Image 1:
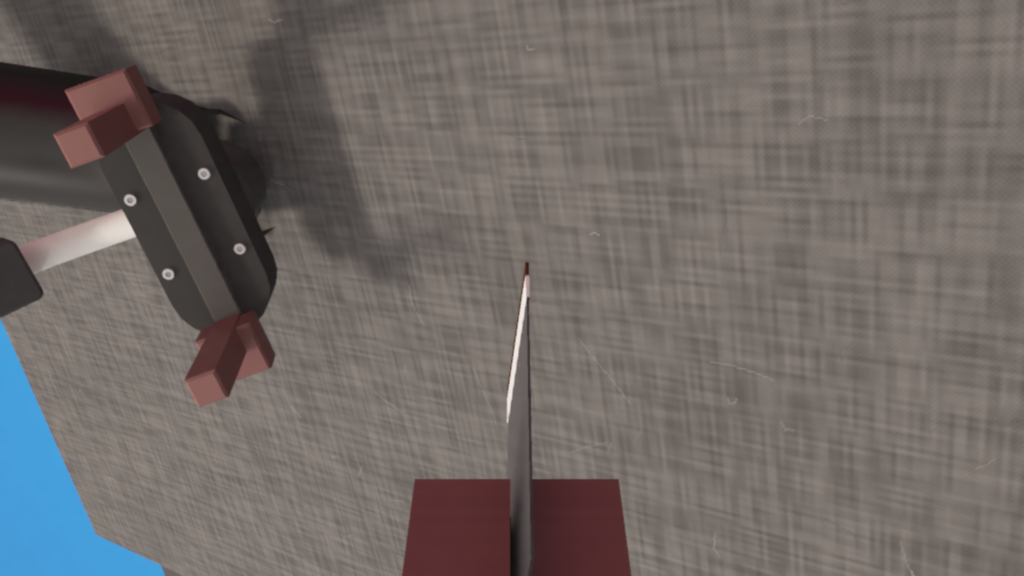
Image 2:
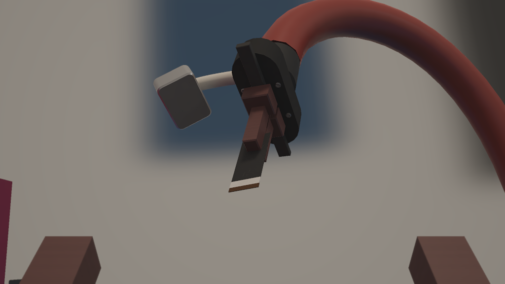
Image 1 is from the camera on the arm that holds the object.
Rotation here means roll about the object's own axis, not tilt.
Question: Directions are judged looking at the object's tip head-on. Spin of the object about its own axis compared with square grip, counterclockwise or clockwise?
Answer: Counterclockwise
